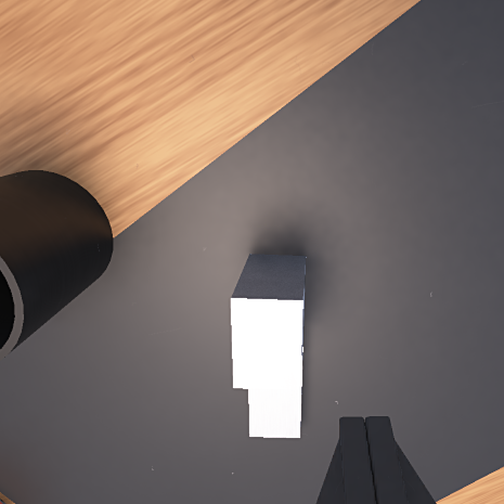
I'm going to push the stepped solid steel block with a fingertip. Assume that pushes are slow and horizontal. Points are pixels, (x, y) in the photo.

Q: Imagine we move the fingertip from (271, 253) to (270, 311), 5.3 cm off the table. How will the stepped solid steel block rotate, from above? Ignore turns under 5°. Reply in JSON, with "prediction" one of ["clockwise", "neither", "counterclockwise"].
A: {"prediction": "neither"}
